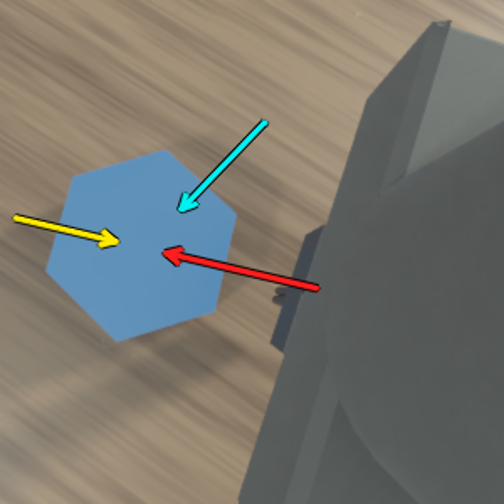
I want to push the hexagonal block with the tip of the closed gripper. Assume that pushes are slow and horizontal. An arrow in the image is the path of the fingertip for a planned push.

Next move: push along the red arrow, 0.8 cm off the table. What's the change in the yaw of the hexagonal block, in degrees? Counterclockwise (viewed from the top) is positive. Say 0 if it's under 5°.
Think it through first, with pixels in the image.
The push goes from (316, 288) to (166, 253).
In the image, it goes mostly left.
The center of mass is at (146, 245).
The push's line passes through the center of mass.
Pushing left, through the center of mass, slides it with almost no turn.
Answer: 0
